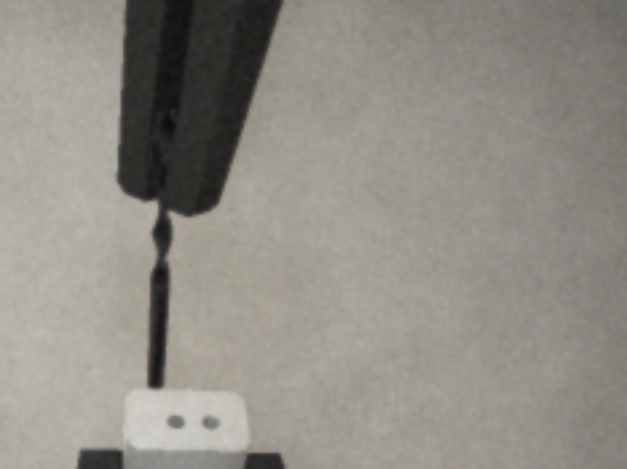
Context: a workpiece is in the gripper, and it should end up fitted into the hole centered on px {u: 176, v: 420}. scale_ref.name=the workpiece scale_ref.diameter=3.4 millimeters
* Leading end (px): (155, 385)
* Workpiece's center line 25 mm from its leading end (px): (160, 277)
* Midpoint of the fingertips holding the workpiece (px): (165, 202)
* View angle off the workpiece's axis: 45.4°
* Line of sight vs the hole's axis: 41.2°

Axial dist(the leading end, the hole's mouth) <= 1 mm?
No
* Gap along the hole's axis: 0.7 cm
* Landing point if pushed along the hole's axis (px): (153, 408)
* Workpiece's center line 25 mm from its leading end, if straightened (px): (166, 279)

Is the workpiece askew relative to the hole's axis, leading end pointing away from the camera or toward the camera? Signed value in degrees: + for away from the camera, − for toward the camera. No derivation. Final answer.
-1.0

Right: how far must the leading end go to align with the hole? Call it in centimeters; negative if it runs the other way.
0.5

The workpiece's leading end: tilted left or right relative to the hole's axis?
Right

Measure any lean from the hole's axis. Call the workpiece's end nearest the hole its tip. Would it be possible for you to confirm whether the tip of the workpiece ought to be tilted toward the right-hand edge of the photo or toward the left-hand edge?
It ought to be tilted toward the left-hand edge.

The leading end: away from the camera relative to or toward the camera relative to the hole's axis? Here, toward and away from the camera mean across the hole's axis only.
Away
